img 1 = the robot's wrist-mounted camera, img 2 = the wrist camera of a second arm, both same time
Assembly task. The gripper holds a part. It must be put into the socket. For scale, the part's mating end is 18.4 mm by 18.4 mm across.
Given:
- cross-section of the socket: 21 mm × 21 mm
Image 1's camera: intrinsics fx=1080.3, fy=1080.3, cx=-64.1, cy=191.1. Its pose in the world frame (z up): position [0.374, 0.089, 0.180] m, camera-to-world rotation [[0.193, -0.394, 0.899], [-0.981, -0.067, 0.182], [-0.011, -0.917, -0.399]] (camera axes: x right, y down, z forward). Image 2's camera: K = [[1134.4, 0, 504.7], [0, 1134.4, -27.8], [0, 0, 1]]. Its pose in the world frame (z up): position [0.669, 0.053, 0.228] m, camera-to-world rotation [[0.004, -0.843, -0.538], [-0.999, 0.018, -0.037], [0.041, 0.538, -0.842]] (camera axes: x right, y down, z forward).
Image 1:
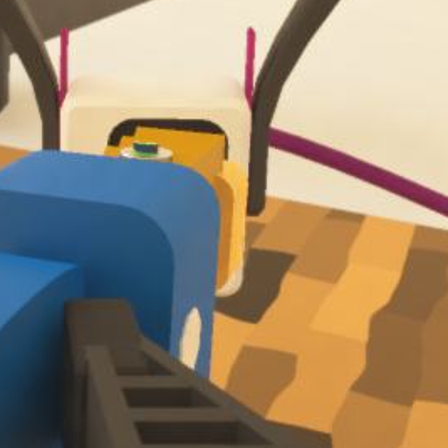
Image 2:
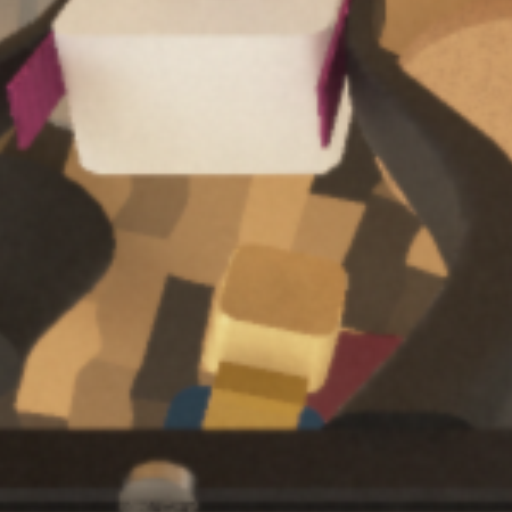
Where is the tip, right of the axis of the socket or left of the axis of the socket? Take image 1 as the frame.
Right
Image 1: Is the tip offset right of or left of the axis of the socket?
Right
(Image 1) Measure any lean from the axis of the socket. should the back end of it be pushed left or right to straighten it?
right
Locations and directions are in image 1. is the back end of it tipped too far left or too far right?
left
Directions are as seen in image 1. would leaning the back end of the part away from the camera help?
yes
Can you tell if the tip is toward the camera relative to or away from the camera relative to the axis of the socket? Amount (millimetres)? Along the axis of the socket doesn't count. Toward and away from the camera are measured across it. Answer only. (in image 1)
Toward, 2.5 mm
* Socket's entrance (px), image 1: (166, 176)
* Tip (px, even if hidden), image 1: (187, 211)
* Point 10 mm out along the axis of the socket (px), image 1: (166, 192)
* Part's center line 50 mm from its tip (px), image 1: (79, 316)
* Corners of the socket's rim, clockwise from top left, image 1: (110, 120), (227, 121), (221, 231), (108, 227)
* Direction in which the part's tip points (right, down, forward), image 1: [0.46, -0.24, 0.86]
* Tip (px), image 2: (285, 288)
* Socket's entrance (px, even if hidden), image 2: (248, 119)
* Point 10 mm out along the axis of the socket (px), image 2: (255, 176)
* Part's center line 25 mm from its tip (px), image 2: (253, 407)
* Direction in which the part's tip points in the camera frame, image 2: [0.28, -0.88, -0.39]
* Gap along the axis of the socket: 28.8 mm
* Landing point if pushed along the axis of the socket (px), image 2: (267, 130)
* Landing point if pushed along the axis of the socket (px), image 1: (184, 162)
